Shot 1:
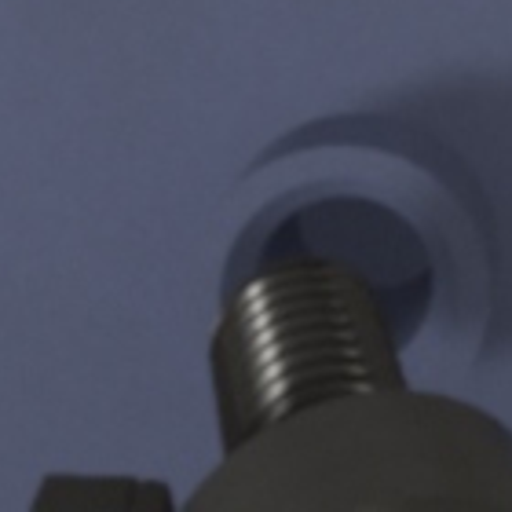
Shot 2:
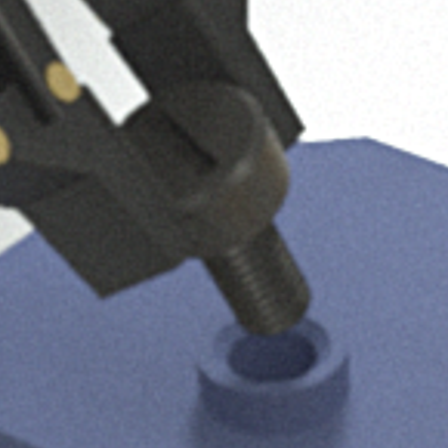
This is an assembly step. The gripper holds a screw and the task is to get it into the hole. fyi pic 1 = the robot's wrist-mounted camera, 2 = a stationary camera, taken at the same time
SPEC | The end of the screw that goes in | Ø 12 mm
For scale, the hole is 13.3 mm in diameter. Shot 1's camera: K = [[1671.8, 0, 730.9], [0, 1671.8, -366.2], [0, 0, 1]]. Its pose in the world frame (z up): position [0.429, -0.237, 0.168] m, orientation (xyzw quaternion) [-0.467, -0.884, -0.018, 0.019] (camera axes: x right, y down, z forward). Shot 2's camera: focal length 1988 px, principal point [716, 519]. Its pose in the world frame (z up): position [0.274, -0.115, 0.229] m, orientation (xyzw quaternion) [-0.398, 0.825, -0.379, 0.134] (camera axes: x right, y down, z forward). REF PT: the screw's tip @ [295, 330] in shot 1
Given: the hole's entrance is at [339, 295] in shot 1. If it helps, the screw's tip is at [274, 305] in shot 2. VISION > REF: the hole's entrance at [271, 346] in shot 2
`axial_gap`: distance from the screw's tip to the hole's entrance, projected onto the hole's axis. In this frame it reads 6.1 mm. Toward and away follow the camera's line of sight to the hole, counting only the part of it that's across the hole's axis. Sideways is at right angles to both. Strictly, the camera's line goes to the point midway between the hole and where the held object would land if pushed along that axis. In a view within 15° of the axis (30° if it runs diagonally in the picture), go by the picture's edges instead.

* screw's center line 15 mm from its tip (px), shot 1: [328, 465]
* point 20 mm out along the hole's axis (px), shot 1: [279, 428]
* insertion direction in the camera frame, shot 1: [-0.05, -0.01, 1.00]
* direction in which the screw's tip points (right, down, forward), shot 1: [-0.37, -0.17, 0.91]
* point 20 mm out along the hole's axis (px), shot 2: [261, 233]
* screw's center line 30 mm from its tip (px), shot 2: [196, 169]
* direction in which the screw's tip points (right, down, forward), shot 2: [0.16, 0.51, 0.84]
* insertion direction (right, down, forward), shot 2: [-0.08, 0.73, 0.68]
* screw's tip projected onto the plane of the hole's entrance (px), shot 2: [277, 338]
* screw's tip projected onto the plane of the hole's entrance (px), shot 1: [313, 294]

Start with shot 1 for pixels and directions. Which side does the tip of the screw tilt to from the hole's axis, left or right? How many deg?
left, 21.1°

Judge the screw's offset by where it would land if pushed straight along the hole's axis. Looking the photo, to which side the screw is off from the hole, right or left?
Left

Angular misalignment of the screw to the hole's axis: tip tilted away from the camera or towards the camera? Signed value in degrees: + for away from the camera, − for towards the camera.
-0.2
